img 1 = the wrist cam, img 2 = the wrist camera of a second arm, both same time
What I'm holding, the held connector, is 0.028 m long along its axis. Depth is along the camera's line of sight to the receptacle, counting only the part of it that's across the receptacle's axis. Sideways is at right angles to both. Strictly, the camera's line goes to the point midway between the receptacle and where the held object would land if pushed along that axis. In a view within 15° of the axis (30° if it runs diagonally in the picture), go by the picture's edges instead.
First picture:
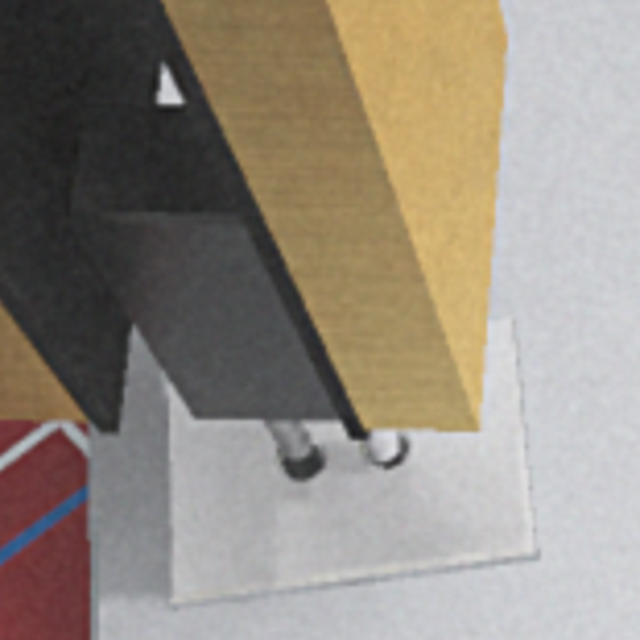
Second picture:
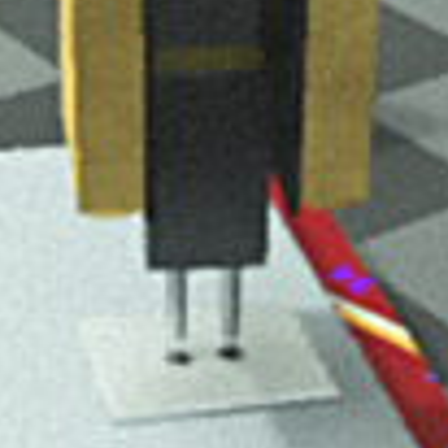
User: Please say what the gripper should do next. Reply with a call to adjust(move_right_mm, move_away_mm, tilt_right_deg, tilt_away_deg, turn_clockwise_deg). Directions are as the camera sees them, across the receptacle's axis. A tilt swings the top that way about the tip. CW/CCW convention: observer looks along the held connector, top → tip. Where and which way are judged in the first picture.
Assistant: adjust(0.0, 0.6, 0, 5, -9)
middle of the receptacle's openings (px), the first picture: (343,452)
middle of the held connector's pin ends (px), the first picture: (339,444)
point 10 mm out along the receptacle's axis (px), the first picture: (294,355)
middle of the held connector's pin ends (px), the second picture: (202,335)
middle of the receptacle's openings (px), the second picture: (204,354)
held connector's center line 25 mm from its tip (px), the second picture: (205,87)
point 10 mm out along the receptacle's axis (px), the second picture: (211,264)
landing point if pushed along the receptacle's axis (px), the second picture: (201,350)
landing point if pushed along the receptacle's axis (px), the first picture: (347,460)
